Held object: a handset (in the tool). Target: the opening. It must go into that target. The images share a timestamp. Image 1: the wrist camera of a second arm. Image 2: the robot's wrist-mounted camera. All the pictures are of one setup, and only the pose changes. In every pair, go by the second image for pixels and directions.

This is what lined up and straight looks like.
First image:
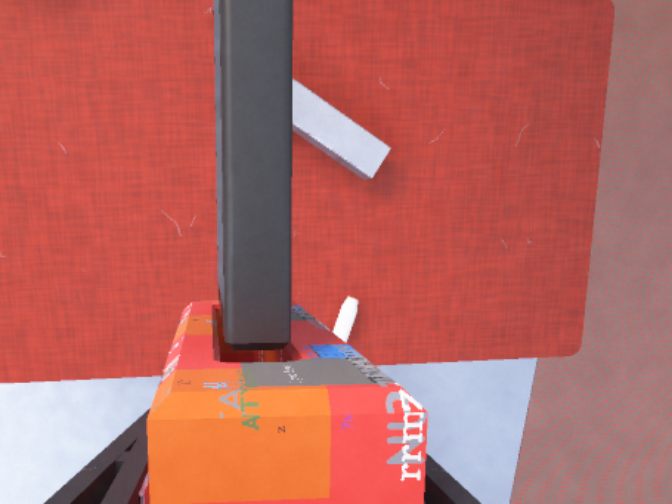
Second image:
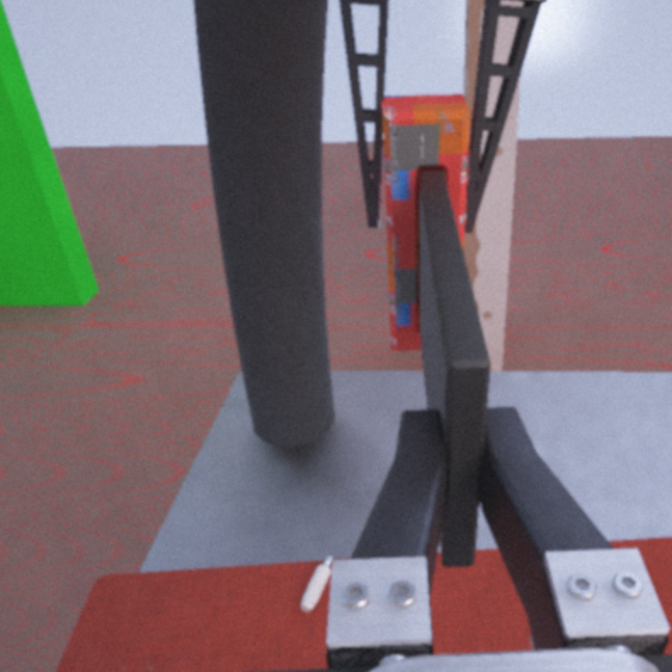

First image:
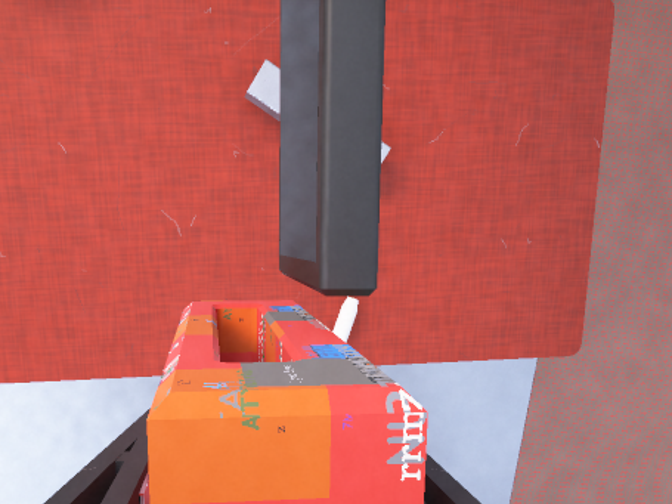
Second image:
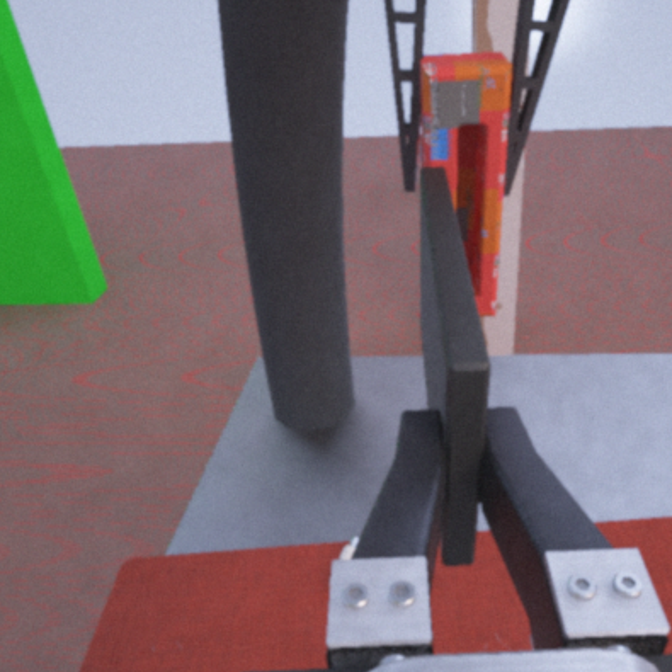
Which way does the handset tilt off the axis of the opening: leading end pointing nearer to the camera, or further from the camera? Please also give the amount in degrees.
Nearer, 1 degree
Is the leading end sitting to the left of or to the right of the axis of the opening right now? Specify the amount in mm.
Left, 16.8 mm
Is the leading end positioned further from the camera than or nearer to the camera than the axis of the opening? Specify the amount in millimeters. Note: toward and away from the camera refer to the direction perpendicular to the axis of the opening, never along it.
Further, 7.2 mm
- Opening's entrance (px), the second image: (469, 219)
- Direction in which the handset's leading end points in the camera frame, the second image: [-0.03, -0.62, 0.79]

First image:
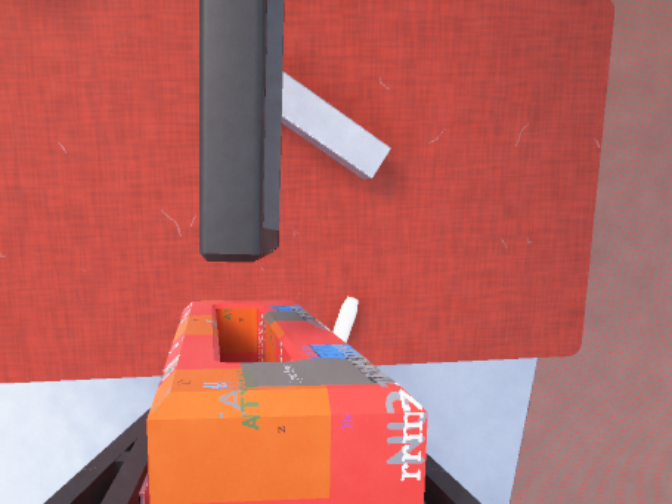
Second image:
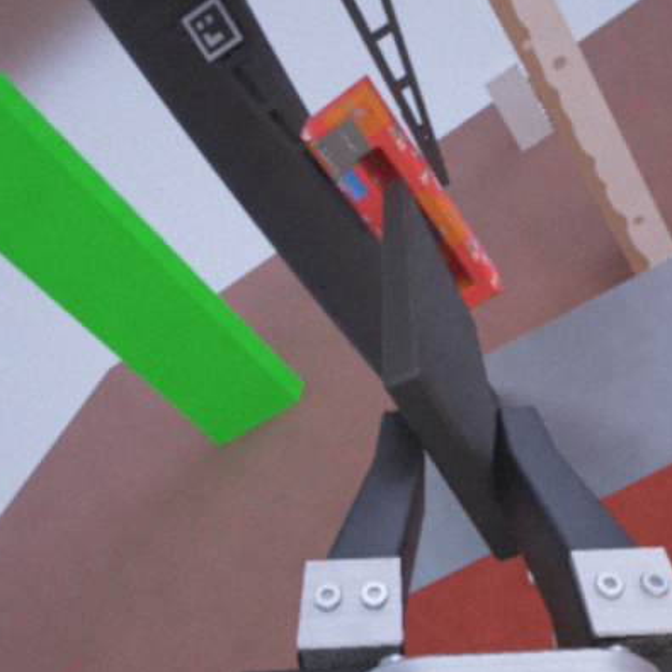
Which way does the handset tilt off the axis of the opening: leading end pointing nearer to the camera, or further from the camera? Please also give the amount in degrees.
0 degrees
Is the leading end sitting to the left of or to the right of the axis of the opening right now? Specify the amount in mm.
Right, 2.0 mm
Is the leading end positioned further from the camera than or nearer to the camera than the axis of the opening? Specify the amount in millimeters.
Further, 8.0 mm
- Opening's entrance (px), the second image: (420, 227)
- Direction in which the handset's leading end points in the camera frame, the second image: [-0.04, -0.60, 0.80]

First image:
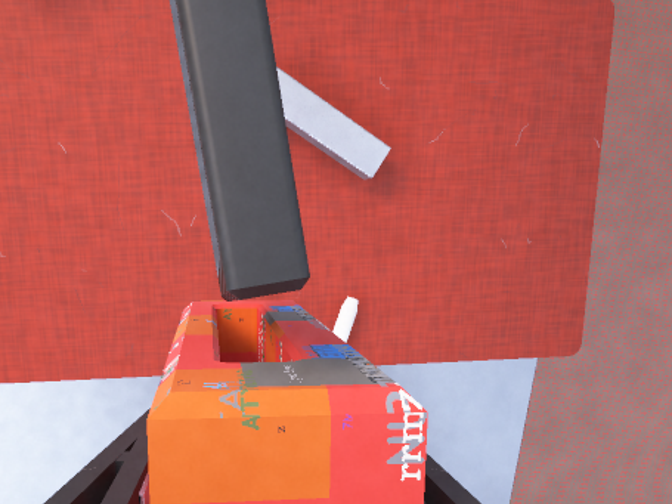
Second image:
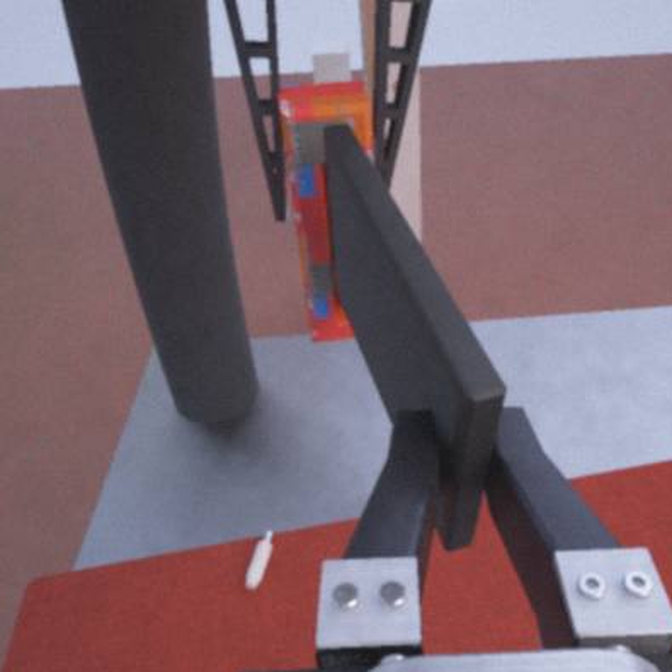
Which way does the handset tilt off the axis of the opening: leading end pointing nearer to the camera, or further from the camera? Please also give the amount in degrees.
Nearer, 7 degrees
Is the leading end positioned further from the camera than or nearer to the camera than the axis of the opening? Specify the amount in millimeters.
Nearer, 18.1 mm
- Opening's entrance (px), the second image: (343, 250)
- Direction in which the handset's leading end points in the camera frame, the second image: [-0.33, -0.71, 0.62]

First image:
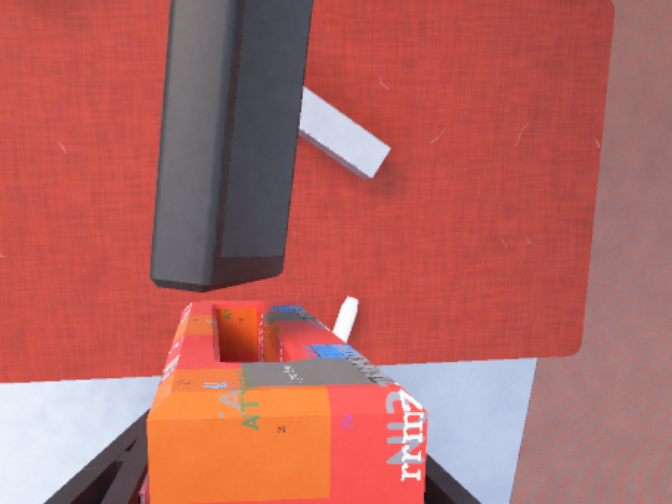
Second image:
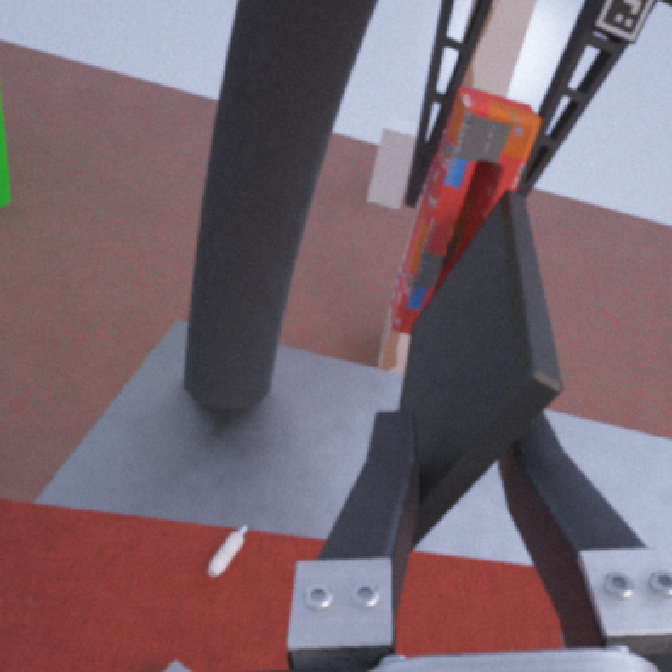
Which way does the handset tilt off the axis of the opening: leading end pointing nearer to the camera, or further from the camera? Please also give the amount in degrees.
Further, 3 degrees
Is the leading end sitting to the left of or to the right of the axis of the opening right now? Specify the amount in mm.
Right, 0.3 mm
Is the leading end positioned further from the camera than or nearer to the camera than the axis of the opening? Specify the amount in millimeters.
Further, 3.6 mm
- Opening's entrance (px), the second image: (460, 249)
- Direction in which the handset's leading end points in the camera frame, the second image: [0.08, -0.58, 0.81]
